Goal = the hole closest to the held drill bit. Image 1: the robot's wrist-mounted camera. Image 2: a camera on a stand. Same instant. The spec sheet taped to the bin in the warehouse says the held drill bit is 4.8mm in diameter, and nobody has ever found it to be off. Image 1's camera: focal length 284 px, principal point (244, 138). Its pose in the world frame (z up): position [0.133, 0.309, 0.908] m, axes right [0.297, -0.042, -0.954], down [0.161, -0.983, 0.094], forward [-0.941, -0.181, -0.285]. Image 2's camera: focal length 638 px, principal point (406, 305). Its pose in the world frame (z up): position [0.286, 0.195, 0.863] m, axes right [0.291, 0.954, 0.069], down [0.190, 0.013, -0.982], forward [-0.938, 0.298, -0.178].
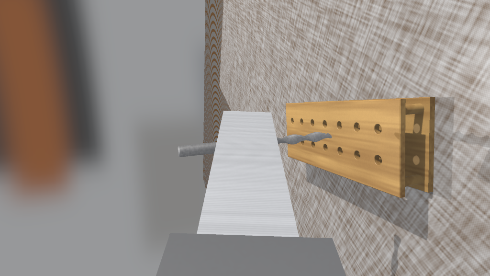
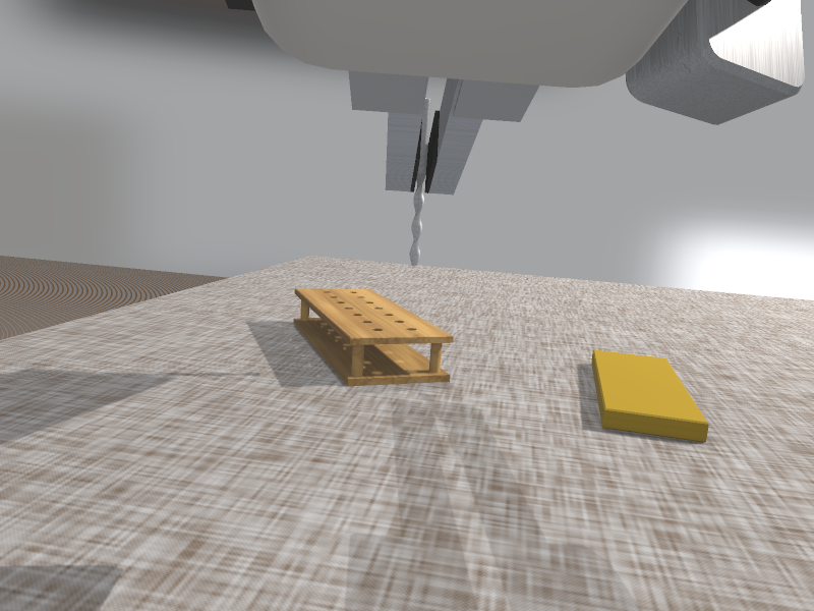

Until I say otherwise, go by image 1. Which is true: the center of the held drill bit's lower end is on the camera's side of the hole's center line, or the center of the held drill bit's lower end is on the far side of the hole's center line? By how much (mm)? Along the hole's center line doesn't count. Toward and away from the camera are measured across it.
0 mm

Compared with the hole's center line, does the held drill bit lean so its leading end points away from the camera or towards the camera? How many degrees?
0°

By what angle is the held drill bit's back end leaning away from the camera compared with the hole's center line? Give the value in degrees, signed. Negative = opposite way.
0
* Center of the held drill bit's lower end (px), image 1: (329, 135)
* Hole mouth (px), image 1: (377, 129)
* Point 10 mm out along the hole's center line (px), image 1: (361, 130)
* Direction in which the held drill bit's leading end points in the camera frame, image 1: [0.95, -0.09, 0.29]
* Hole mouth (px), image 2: (410, 329)
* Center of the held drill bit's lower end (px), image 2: (414, 265)
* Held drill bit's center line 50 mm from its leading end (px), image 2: (422, 151)
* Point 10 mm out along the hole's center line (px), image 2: (412, 307)
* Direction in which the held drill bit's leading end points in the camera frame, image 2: [-0.07, 0.98, 0.18]
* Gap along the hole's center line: 29 mm
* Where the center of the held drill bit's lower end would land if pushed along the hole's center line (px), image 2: (409, 329)
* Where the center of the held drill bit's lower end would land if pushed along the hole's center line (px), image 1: (377, 130)
